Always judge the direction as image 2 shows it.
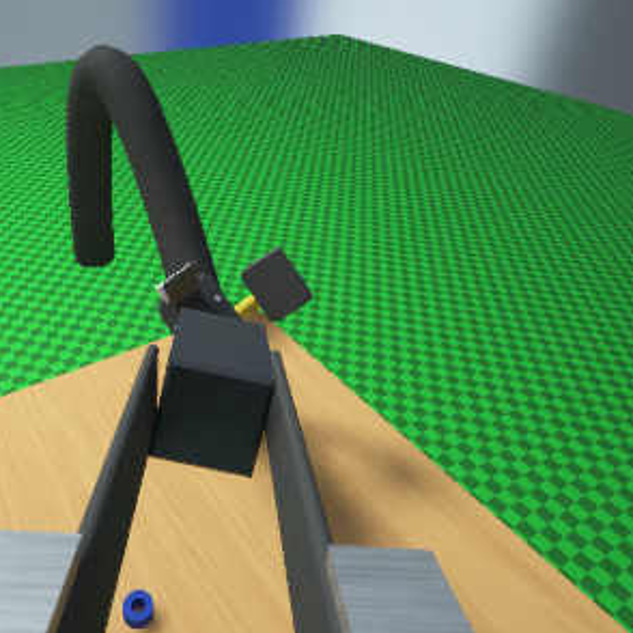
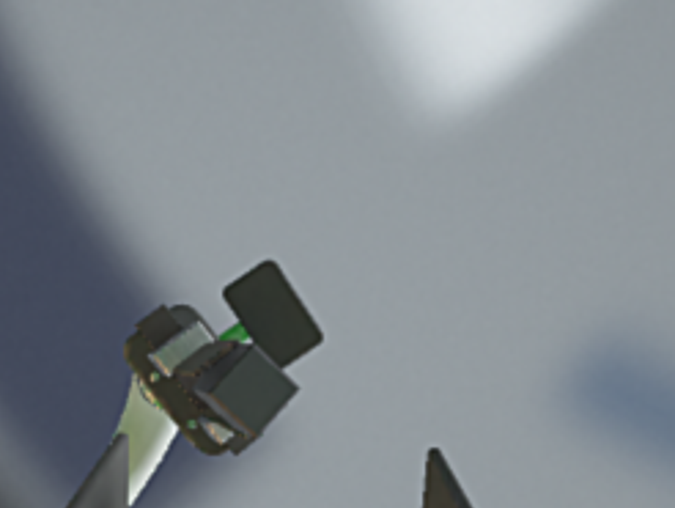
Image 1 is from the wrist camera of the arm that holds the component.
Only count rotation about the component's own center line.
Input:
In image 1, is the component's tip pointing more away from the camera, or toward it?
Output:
away
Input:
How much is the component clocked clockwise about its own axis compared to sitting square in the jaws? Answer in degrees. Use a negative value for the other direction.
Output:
-10
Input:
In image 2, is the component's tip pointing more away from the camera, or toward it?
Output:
toward
